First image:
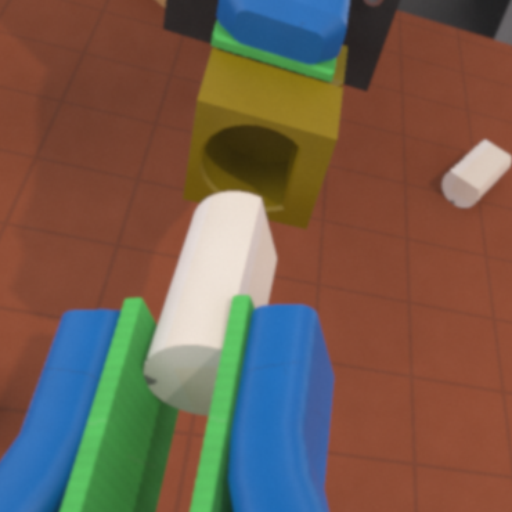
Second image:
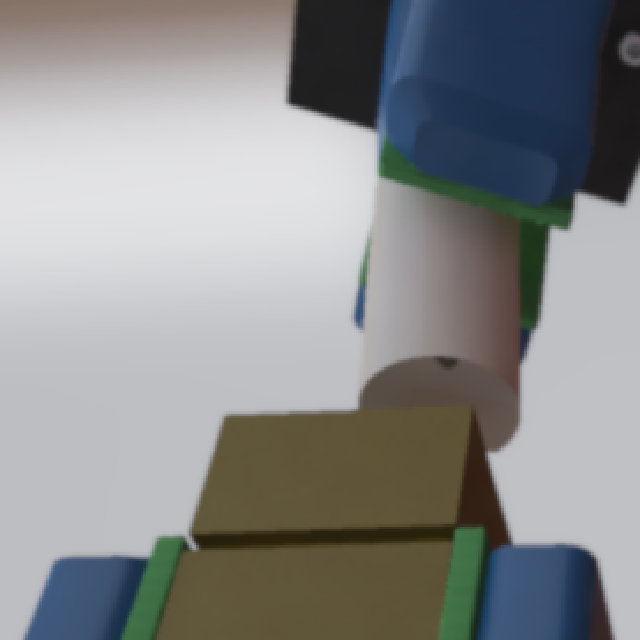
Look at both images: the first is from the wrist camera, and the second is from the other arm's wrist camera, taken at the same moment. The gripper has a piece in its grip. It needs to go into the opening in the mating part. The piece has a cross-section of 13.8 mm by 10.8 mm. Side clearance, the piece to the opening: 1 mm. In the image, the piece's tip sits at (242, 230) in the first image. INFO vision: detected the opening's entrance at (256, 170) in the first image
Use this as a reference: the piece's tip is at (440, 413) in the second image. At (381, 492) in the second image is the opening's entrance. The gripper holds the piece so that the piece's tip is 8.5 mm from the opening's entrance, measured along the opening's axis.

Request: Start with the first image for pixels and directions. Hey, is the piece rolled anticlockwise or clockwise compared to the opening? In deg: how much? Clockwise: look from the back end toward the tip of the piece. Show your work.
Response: Across its tip, its midline runs from (205, 231) to (279, 228)
Matched to the opening, that would run from (204, 219) to (279, 240)
So it's rolled about 23° anticlockwise
Final answer: 23° anticlockwise

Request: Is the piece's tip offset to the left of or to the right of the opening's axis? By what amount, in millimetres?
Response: 0.3 mm left

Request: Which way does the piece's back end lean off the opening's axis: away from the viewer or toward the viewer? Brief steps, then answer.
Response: Tip at (242, 230)
20 mm back along its center line: (215, 333)
If it were straight, that would be at (219, 343)
The difference has a component of 8.2 px toward the viewer
At about 4.44 px/mm, that's 8.2 / 4.44 = 1.8 mm
Its back end leans asin(1.8 / 20) = 5° that way, so its tip points away from the viewer
Final answer: toward

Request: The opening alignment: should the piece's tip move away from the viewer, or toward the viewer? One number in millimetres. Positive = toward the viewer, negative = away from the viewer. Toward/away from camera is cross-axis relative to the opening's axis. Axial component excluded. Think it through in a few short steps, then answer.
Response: The first image: tip at (242, 230), opening at (256, 170)
The second image: tip at (440, 413), opening at (381, 492)
Let g be the gap along the axis, d the offset away from the first image's camera, and s the offset to the right in the first image
s ≈ -0.3 mm
In the first image it looks 8.7 mm out along the axis: 0.68 g + 0.73 d = 8.7
In the second image it looks 3.5 mm across the axis (right is positive): 0.94 d + 0.35 s = 3.5
Solving: g = 8.7 mm, d = 3.8 mm
Final answer: 3.8

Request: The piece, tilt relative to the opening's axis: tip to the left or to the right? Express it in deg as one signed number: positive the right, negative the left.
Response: 2
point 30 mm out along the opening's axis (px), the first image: (223, 336)
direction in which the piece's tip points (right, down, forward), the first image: [0.00, -0.74, 0.67]
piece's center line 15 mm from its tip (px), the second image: (444, 293)
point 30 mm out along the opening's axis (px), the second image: (427, 255)
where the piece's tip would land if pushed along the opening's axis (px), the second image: (427, 488)
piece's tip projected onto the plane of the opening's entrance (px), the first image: (250, 188)

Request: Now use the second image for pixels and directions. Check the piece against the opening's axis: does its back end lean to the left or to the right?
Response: left
